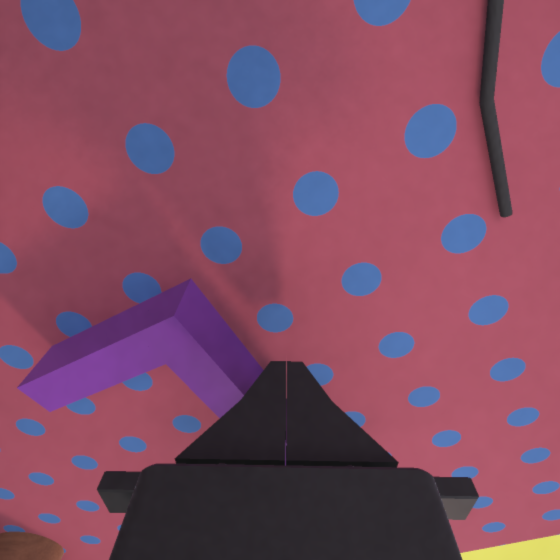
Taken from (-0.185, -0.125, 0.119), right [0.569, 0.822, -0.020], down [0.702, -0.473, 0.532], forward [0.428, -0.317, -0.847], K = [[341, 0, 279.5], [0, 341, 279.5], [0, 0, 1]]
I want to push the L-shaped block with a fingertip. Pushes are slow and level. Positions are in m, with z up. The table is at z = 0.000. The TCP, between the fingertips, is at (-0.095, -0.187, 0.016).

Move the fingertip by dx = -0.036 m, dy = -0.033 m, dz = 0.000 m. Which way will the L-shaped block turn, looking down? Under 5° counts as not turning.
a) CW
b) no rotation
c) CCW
c

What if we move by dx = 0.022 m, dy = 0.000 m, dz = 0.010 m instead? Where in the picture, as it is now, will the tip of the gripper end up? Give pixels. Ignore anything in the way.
(315, 416)

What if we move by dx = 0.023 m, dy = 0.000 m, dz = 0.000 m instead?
(314, 398)
